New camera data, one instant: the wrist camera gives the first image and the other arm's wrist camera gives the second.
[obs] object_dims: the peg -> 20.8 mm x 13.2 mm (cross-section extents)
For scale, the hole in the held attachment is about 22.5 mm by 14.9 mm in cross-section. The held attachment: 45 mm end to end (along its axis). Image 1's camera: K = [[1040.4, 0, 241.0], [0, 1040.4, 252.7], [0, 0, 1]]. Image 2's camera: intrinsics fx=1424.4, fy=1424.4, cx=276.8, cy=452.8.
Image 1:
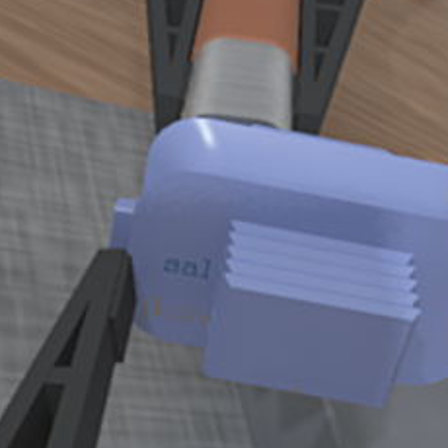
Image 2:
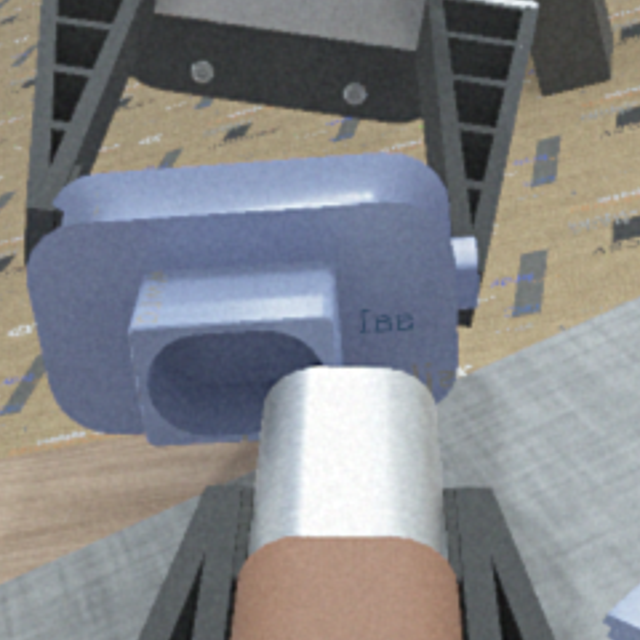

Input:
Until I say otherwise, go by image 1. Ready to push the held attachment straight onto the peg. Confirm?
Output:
No. Turn the held attachment 4° counterclockwise, as seen from its tail end. Move the held attachment 14.0 mm left and 1.1 mm closer to the camera. Then guide it straight on.
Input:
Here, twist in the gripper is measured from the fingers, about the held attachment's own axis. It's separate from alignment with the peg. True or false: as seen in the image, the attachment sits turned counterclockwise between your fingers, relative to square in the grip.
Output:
False
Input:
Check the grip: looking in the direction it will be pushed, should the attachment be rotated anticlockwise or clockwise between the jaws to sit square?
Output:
It should be rotated anticlockwise between the jaws.
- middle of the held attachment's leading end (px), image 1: (309, 179)
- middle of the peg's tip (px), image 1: (233, 148)
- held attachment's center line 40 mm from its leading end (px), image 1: (308, 325)
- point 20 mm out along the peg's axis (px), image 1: (225, 209)
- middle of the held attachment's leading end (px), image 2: (236, 384)
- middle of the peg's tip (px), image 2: (349, 416)
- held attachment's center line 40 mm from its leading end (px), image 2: (256, 241)
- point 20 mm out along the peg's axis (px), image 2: (350, 333)
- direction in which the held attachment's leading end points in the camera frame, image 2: [-0.05, 0.57, -0.82]
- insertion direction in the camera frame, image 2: [-0.05, 0.57, -0.82]
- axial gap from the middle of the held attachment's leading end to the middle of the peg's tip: 7.1 mm
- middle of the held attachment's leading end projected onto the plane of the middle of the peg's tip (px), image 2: (232, 415)
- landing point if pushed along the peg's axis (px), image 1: (310, 158)
